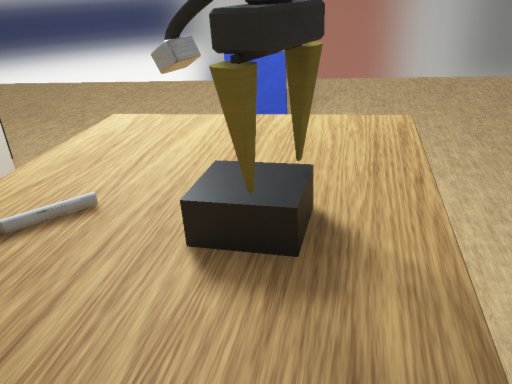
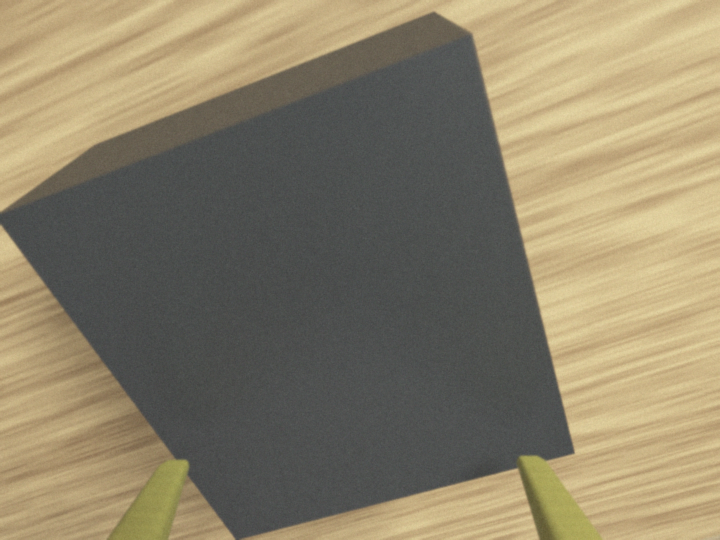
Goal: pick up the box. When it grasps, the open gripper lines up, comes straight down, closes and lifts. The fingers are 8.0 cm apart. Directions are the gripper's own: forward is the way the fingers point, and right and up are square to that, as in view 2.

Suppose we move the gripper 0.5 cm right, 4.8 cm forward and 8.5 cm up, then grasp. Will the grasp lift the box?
No.

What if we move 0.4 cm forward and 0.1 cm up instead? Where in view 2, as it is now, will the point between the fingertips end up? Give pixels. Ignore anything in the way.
(353, 448)
